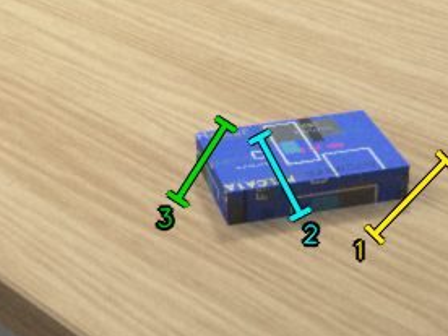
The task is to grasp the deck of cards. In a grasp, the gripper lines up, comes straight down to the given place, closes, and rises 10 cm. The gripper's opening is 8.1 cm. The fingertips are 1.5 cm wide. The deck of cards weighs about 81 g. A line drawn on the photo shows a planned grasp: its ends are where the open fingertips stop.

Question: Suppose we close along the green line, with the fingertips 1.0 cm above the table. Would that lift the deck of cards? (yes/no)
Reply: no
